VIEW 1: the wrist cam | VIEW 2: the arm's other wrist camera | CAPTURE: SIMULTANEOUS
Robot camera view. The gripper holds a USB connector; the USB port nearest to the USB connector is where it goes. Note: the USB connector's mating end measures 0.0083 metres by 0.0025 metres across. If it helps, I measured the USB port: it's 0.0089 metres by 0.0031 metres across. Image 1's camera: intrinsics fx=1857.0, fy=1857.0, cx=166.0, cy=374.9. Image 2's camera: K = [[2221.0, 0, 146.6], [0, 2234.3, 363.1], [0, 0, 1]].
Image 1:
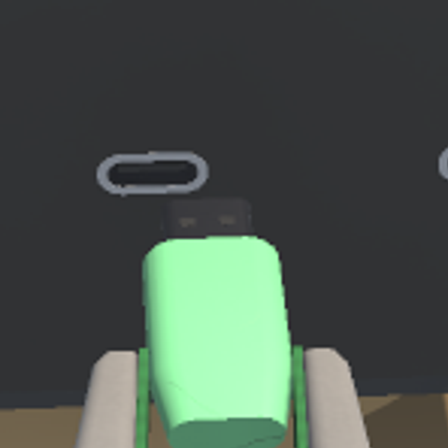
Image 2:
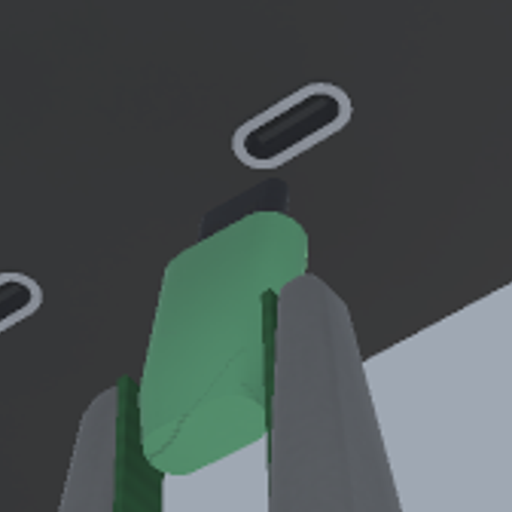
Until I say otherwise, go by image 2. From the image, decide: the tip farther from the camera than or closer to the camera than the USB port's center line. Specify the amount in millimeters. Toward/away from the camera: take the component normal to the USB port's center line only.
4 mm farther

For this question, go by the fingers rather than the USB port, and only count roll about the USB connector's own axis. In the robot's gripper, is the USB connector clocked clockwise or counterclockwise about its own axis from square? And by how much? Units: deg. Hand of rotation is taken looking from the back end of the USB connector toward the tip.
1° clockwise

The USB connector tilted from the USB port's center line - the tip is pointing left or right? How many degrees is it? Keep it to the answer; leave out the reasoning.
3° right

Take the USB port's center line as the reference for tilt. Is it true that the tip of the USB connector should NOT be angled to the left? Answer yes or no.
no

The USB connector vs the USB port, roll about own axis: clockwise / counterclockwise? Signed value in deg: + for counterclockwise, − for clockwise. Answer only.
-1

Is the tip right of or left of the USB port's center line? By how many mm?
3 mm left

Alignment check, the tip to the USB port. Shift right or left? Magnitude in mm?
3 mm right

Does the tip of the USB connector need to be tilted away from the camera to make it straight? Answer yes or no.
no
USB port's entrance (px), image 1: (152, 173)
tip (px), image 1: (205, 206)
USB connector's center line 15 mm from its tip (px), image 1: (216, 322)
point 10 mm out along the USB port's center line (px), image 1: (154, 241)
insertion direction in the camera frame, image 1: [-0.02, -0.71, 0.70]
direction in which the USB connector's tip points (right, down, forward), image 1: [-0.05, -0.75, 0.66]
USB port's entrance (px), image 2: (291, 126)
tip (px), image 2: (245, 205)
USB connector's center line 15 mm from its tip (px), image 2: (225, 321)
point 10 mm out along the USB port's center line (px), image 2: (287, 201)
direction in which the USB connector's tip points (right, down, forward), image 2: [0.13, -0.63, 0.77]
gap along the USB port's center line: 6 mm
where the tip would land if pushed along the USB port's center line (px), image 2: (248, 160)
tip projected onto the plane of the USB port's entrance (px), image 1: (202, 166)
